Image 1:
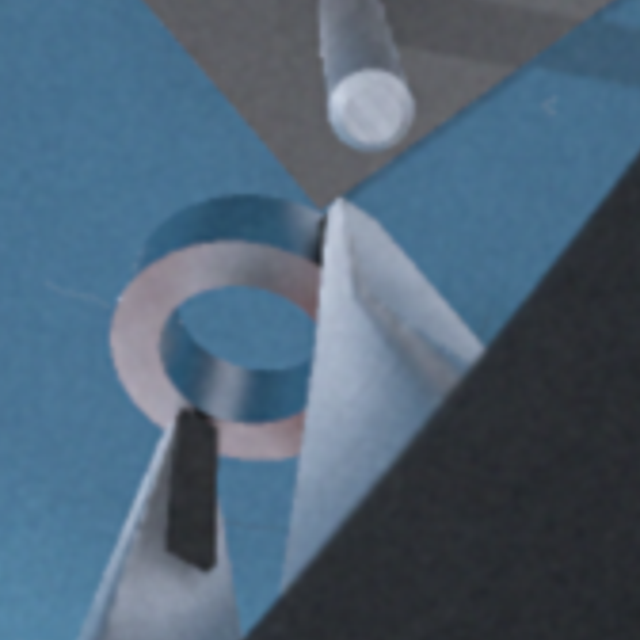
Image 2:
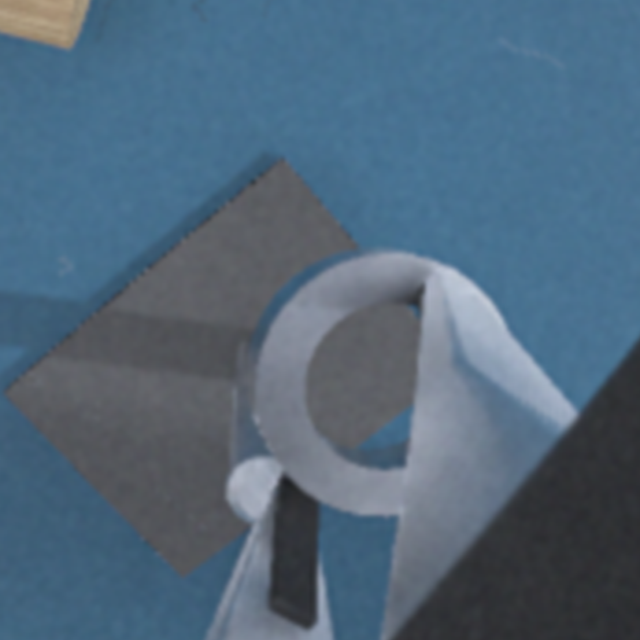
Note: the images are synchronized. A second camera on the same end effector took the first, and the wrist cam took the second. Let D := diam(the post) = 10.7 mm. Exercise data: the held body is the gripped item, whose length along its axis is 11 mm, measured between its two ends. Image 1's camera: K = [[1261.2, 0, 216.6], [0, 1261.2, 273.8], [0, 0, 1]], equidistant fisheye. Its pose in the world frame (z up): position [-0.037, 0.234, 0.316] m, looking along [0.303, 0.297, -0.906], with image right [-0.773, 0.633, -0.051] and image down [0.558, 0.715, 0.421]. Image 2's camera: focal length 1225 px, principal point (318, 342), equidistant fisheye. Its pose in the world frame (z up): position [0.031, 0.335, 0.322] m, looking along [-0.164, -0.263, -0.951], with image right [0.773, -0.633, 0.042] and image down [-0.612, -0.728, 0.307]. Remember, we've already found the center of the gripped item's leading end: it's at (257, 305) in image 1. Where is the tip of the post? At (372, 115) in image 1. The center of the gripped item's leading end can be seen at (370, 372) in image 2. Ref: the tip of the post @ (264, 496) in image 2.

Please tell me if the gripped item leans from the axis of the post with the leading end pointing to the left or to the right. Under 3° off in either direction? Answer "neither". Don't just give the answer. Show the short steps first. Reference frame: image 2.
Leading end at (370, 372)
10 mm back along its center line: (387, 386)
If it were straight, that would be at (377, 399)
The difference has a component of 11.3 px to the right
At about 8.33 px/mm, that's 11.3 / 8.33 = 1.4 mm
Its tail end leans asin(1.4 / 10) = 8° that way, so its leading end points to the left
Answer: Left
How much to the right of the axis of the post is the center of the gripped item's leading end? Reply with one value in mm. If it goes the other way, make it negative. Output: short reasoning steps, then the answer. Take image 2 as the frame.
Leading end at (370, 372), post at (264, 496)
Gap along the axis ≈ 9.7 mm
Pushed straight on, it lands at (364, 348)
Its miss has a component of 115.2 px to the right
Scale that way ≈ 7.26 px/mm
Offset = 115.2 / 7.26 = 15.9 mm
Answer: 15.9
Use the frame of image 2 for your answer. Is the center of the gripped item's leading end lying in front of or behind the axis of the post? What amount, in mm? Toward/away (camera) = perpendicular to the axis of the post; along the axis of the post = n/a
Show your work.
Image 2: leading end at (370, 372), post at (264, 496)
Image 1: leading end at (257, 305), post at (372, 115)
Let g be the gap along the axis, d the offset away from image 2's camera, and s the offset to the right in image 2
s ≈ 15.9 mm
In image 2 it looks -15.8 mm out along the axis: 0.43 g + 0.9 d - 0.1 s = -15.8
In image 1 it looks 20.1 mm out along the axis: 0.31 g - 0.94 d - 0.14 s = 20.1
Solving: g = 9.9 mm, d = -20.5 mm
Answer: 20.5 mm in front
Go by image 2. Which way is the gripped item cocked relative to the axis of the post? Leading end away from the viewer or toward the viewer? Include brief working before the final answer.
Leading end at (370, 372)
10 mm back along its center line: (387, 386)
If it were straight, that would be at (377, 399)
The difference has a component of 11.5 px toward the viewer
At about 7.76 px/mm, that's 11.5 / 7.76 = 1.5 mm
Its tail end leans asin(1.5 / 10) = 9° that way, so its leading end points away from the viewer
Answer: Away
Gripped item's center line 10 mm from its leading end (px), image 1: (245, 354)
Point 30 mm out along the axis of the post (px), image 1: (391, 204)
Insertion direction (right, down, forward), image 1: [0.05, -0.42, 0.91]
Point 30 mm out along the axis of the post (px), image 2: (265, 602)
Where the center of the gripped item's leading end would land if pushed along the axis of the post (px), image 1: (259, 272)
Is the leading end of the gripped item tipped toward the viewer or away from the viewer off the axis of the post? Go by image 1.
Toward
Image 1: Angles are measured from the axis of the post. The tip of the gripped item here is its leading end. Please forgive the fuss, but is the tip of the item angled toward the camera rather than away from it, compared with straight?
Yes
